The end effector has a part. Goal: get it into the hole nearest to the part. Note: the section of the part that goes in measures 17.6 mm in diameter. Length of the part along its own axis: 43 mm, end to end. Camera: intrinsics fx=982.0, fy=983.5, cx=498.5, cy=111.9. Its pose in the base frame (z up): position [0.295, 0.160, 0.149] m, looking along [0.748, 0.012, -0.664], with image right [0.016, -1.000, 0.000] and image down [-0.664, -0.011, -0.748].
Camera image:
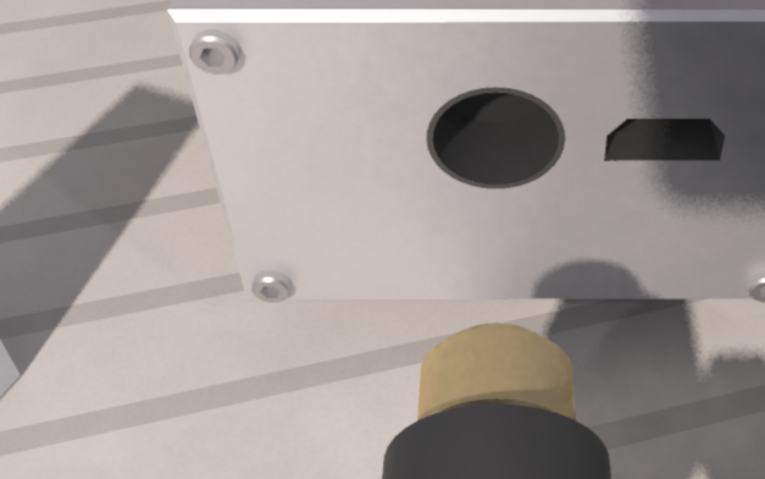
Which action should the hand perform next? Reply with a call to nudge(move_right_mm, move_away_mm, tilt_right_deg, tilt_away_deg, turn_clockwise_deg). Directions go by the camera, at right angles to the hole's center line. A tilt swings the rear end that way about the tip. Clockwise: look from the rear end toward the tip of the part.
nudge(-0.2, 0.0, 0, 0, 0)

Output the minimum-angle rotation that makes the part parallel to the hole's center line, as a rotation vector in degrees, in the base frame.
[0, 0, 0]

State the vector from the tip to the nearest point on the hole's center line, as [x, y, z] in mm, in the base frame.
[0.0, 0.2, 0.0]
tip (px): x=496, y=354
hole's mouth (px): x=495, y=140
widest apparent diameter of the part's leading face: 104 px
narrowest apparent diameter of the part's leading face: 61 px
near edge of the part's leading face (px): x=496, y=322
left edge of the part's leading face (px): x=444, y=354
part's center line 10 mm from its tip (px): x=496, y=432
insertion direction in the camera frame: [0.00, -0.66, 0.75]
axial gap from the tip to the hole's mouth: 36.5 mm
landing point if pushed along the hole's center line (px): x=496, y=140
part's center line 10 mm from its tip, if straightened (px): x=496, y=432
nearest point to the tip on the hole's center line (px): x=495, y=354
